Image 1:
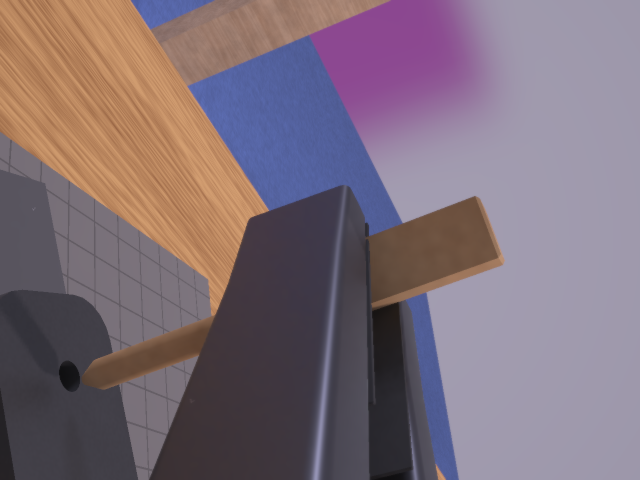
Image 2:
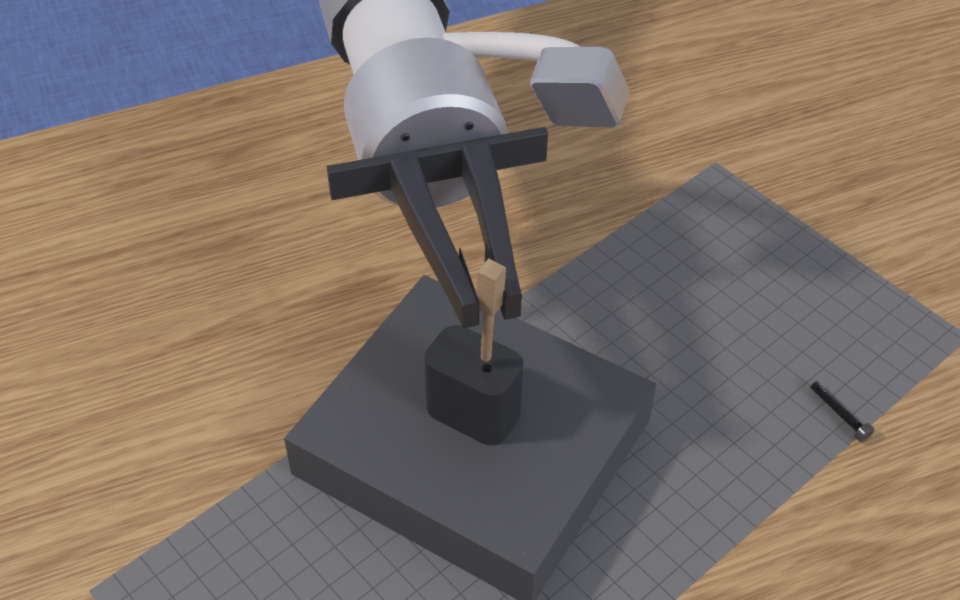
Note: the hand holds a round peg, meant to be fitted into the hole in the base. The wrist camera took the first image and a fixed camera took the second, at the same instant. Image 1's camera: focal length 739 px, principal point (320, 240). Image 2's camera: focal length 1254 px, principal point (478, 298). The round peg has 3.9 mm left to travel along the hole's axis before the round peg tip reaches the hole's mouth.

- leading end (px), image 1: (84, 380)
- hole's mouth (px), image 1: (69, 376)
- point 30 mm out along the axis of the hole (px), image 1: (218, 328)
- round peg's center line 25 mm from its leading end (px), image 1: (210, 333)
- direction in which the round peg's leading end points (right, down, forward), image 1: [-0.91, 0.35, 0.24]
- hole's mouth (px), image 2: (487, 368)
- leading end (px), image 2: (485, 360)
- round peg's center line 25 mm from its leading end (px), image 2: (487, 331)
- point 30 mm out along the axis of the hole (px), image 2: (487, 331)
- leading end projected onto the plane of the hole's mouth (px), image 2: (485, 365)
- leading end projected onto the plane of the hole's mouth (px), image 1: (66, 385)

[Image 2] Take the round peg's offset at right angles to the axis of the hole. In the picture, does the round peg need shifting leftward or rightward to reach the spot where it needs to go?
It needs shifting rightward.

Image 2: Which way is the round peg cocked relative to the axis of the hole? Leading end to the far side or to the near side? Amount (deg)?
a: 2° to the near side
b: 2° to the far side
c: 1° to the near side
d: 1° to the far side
b

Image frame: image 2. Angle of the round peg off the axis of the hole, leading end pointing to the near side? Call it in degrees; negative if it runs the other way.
-2

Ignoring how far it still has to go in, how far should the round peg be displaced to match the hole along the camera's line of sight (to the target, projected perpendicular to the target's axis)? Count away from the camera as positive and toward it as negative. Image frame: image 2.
-2 mm

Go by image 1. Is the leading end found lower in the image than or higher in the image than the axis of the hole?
lower

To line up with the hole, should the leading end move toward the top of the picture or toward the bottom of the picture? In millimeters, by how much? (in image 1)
up, 1 mm
